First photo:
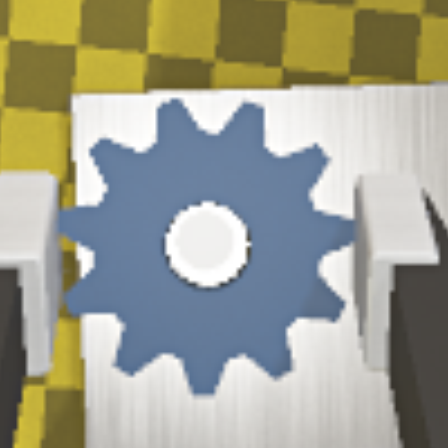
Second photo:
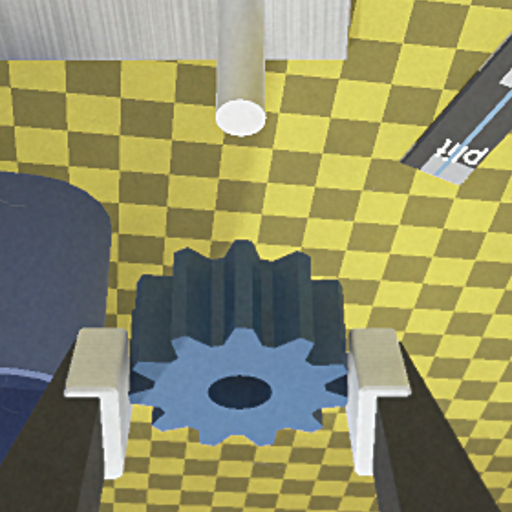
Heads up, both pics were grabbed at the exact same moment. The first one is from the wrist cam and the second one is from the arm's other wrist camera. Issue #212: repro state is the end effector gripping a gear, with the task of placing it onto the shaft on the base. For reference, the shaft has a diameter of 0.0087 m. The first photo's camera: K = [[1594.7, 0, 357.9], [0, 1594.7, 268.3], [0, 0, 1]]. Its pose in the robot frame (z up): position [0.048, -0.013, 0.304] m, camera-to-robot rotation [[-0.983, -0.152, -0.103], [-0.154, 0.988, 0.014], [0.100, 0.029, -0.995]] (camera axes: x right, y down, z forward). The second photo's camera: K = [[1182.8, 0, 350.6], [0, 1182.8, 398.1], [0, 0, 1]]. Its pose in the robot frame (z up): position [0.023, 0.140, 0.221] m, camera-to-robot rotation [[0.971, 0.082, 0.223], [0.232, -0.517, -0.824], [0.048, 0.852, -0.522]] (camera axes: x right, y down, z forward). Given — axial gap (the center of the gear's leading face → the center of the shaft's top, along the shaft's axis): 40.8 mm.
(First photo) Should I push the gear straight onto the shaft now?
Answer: Yes. It's lined up and straight, so slide it straight on.
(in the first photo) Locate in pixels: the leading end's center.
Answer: (207, 244)
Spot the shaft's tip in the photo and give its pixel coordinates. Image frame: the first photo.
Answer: (205, 240)
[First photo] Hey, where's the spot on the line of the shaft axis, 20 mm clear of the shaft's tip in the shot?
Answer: (205, 242)
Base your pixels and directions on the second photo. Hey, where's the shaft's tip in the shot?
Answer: (240, 118)
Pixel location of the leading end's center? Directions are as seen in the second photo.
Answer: (239, 307)
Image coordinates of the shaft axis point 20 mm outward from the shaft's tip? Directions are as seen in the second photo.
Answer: (240, 205)
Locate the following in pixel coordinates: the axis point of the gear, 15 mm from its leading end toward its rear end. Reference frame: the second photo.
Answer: (240, 388)
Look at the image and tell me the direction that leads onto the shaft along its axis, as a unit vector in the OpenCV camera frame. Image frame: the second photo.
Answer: [-0.05, -0.85, 0.52]
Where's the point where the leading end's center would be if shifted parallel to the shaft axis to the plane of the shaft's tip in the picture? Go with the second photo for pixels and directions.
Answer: (239, 118)
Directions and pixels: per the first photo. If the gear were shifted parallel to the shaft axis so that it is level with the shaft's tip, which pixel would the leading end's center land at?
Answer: (206, 240)
